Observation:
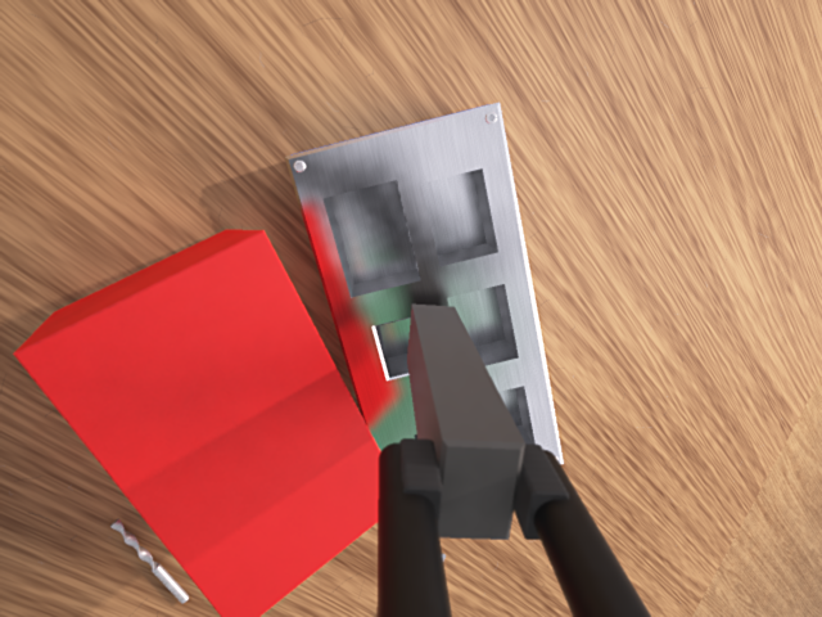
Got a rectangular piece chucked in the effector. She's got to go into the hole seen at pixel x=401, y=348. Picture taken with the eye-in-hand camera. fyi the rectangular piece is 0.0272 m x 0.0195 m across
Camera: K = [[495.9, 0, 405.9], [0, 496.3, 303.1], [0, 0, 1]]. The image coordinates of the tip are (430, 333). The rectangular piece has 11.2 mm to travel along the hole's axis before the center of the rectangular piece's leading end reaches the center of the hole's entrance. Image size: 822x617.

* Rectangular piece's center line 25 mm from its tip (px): (436, 353)
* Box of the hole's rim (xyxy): [374, 317, 427, 378]
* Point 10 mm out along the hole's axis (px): (402, 356)
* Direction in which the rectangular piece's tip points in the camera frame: [-0.05, -0.27, 0.96]
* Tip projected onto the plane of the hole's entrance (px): (428, 325)
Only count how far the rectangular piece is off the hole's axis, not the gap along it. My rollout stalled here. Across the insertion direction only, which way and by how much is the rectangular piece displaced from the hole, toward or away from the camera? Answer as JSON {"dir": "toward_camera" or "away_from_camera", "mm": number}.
{"dir": "toward_camera", "mm": 9.2}
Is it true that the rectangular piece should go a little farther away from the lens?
Yes
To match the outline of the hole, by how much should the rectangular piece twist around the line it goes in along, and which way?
Anticlockwise, 18°.
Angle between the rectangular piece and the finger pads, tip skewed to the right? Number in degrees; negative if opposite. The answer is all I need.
0
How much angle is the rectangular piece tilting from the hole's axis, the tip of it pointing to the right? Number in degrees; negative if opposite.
0
